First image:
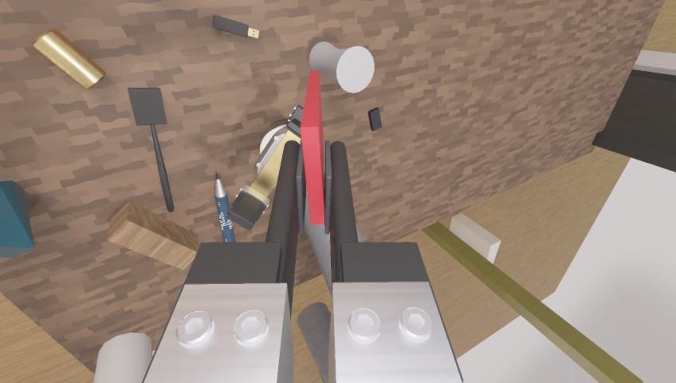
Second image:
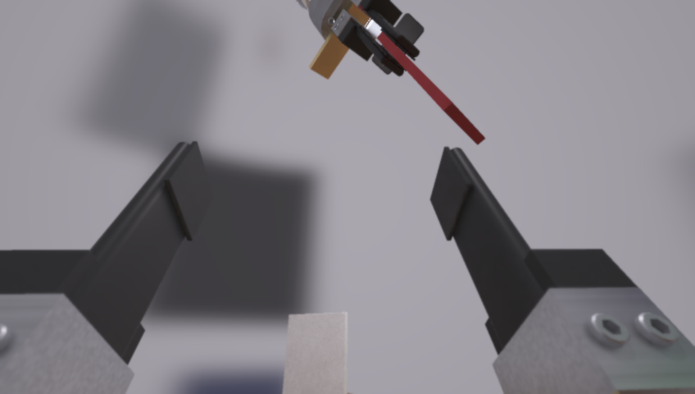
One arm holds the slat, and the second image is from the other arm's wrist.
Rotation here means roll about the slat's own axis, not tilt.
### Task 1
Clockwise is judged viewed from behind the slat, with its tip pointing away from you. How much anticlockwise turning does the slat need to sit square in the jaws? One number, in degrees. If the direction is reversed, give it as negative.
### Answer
-4
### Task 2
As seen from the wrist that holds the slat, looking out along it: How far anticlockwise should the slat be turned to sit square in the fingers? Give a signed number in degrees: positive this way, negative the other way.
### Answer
-4
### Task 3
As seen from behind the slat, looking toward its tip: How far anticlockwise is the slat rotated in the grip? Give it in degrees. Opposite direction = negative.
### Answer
+4
